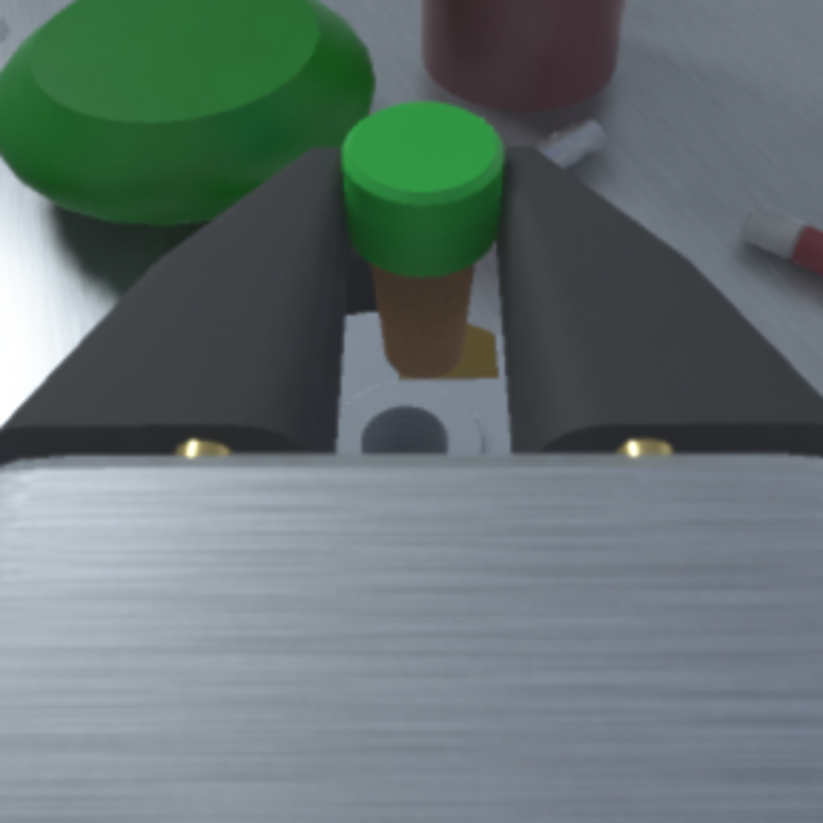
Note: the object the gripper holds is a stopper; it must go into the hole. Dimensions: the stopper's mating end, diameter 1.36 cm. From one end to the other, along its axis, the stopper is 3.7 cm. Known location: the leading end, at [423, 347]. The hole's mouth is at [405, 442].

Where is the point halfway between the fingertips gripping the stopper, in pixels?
[423, 184]
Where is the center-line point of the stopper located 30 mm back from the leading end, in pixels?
[423, 189]
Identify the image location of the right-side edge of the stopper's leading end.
[463, 347]
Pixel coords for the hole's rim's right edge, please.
[449, 441]
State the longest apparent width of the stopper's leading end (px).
79 px
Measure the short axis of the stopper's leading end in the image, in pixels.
61 px
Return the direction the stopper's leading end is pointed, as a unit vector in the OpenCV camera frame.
[0.00, 0.72, 0.69]
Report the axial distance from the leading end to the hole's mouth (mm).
20.5 mm
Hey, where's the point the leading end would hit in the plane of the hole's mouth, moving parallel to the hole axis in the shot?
[423, 431]
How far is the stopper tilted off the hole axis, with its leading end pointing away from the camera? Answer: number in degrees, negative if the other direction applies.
0
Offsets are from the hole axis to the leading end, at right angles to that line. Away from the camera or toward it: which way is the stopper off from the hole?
away
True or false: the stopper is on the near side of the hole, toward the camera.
False
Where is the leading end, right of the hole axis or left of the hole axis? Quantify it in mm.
right, 3.0 mm
